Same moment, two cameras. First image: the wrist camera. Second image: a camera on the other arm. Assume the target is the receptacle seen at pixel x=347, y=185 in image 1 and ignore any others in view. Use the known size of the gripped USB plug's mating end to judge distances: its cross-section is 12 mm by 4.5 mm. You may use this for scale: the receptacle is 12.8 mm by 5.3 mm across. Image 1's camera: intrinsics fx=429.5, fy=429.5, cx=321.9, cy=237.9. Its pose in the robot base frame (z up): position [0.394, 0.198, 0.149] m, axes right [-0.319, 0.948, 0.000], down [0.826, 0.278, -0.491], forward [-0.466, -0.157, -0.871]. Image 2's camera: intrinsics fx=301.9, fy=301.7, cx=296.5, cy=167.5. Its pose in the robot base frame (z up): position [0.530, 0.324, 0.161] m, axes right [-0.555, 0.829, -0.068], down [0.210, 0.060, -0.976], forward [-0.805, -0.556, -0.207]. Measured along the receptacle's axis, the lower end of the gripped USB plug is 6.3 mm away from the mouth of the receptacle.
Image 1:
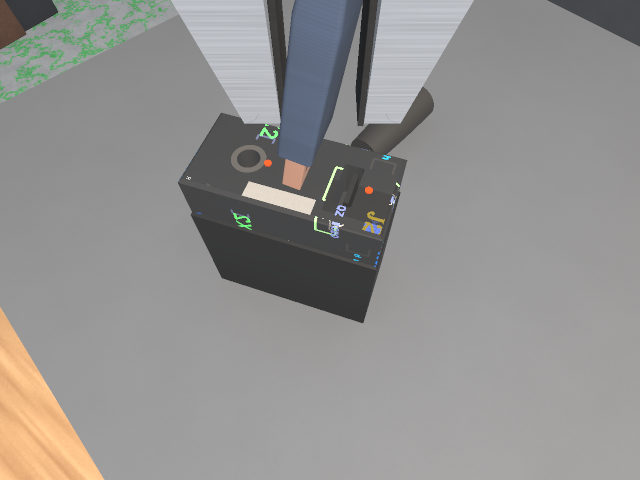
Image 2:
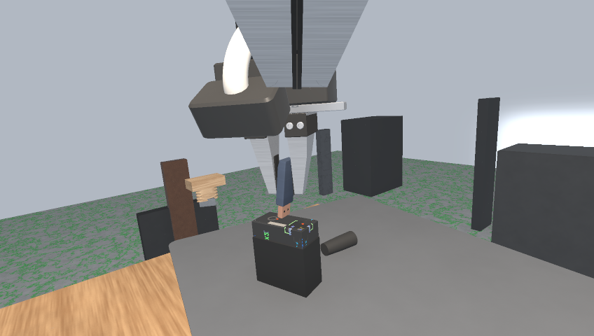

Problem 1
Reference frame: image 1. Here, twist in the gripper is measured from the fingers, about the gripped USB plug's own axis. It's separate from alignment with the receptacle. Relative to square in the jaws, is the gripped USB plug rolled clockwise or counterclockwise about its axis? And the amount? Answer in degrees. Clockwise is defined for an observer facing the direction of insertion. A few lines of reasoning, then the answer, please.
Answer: Across its tip, its midline runs from x=290, y=164 to x=308, y=171
Square in the fingers, that would run from x=290, y=167 to x=308, y=168
So it's rolled about 19° clockwise
=> 19° clockwise
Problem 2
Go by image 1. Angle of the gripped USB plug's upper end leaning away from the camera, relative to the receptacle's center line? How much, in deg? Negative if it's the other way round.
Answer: -4
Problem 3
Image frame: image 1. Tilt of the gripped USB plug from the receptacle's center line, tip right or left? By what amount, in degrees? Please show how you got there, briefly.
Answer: Tip at x=299, y=168
30 mm back along its center line: x=317, y=71
If it were straight, that would be at x=291, y=62
The difference has a component of 26.3 px right
At about 5.6 px/mm, that's 26.3 / 5.6 = 4.7 mm
Its upper end leans asin(4.7 / 30) = 9° that way, so its tip points left
=> 9° left
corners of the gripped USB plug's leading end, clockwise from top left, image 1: x=299, y=146, x=316, y=152, x=299, y=190, x=281, y=184
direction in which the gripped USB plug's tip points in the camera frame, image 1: [-0.16, 0.43, 0.89]
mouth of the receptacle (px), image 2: x=297, y=223
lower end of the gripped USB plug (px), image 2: x=283, y=215
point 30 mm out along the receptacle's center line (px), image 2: x=294, y=189
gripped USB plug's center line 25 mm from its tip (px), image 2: x=285, y=188
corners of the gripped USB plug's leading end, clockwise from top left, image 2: x=277, y=217, x=285, y=212, x=289, y=214, x=281, y=218
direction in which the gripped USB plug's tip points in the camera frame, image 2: [-0.07, 0.95, 0.30]
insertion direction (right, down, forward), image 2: [0.07, 0.98, 0.21]
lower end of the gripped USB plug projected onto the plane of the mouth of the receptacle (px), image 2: x=284, y=222
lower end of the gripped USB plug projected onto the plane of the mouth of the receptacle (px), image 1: x=300, y=183
